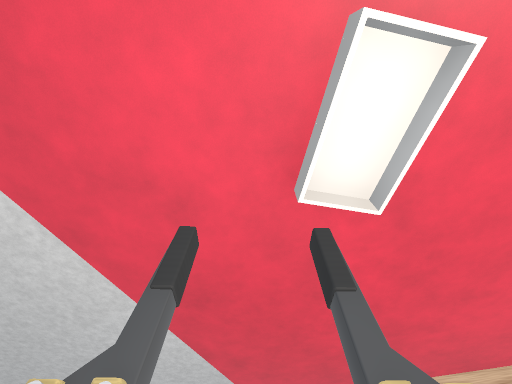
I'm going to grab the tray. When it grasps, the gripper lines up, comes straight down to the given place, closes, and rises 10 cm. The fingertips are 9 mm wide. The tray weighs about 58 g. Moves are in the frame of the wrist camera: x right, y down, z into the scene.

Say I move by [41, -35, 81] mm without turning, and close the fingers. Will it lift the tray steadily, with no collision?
Yes.
